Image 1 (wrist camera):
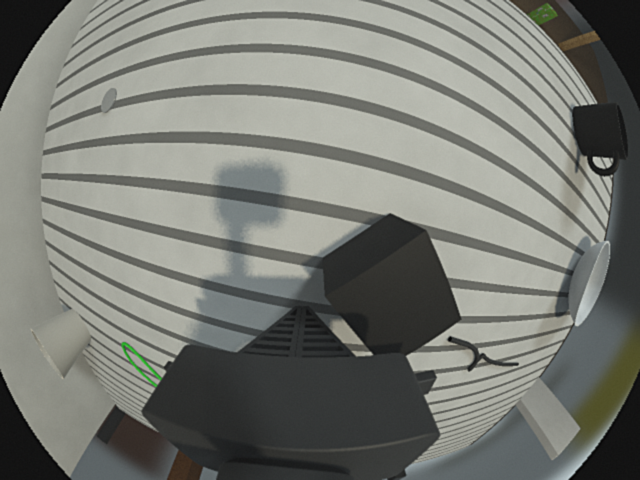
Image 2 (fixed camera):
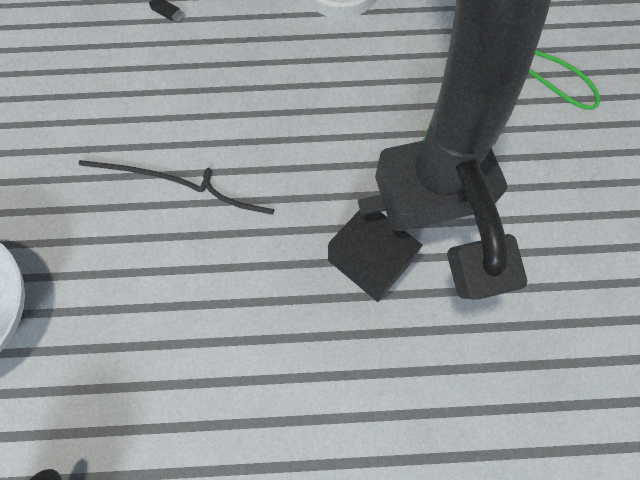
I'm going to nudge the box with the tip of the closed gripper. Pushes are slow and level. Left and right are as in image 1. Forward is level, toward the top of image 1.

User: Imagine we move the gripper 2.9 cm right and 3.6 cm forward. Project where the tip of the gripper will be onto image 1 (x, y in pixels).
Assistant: [347, 261]

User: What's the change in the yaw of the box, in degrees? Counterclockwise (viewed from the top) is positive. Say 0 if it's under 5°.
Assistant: -37

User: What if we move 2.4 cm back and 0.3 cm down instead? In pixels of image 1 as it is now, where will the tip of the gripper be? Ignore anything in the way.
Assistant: [303, 334]
